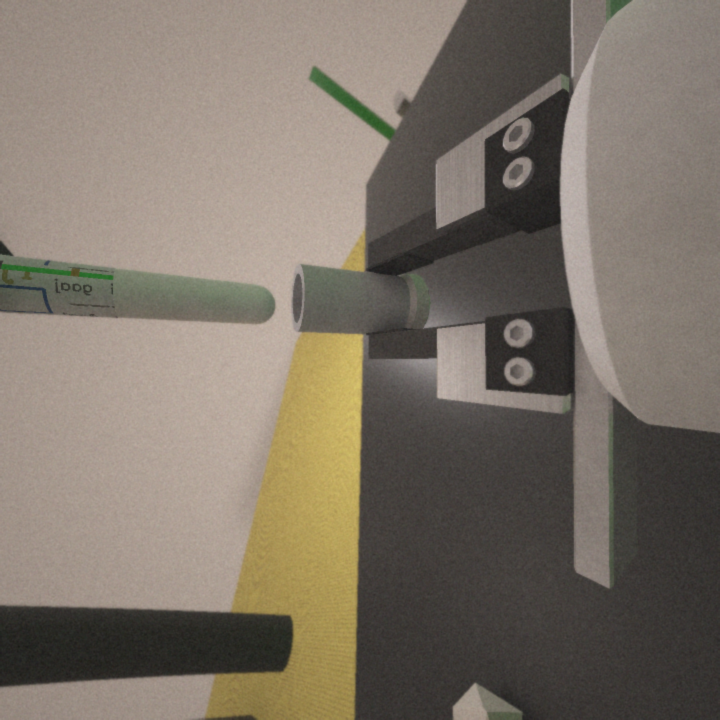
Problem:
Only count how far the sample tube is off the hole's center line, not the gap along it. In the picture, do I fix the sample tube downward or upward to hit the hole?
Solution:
Fix it upward in the picture.
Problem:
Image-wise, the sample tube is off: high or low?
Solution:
Low
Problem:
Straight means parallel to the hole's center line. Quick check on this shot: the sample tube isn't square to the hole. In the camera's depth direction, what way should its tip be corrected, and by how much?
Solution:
Toward the camera, 8°
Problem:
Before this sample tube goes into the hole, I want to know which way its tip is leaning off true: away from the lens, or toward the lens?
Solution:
Away from the lens
